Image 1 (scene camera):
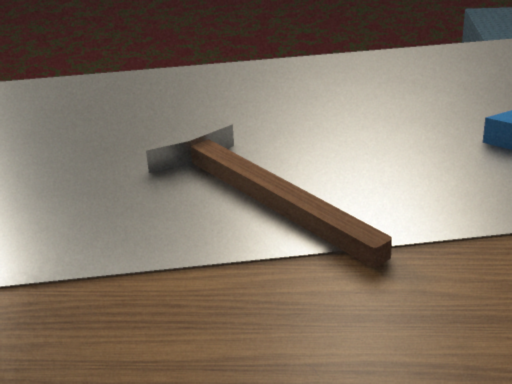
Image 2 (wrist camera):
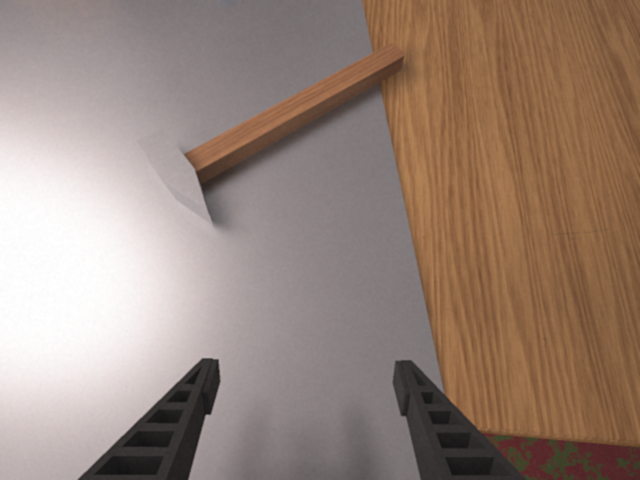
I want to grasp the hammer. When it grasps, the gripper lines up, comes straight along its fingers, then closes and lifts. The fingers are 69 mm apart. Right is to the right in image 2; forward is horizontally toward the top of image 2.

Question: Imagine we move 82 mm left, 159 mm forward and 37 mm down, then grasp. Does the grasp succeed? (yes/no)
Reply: no

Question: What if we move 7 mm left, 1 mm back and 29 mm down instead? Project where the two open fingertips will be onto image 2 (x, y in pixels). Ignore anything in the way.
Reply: (216, 382) and (366, 383)

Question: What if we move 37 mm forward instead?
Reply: (229, 282) and (386, 284)

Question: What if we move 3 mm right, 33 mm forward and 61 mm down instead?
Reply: (252, 327) and (374, 329)

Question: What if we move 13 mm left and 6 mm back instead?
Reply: (183, 385) and (360, 386)

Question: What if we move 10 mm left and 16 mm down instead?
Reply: (202, 375) and (362, 377)

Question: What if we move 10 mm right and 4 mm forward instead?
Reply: (246, 360) and (417, 362)

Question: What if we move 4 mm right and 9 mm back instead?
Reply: (228, 395) and (406, 396)

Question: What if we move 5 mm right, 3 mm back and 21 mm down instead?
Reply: (239, 384) and (395, 385)
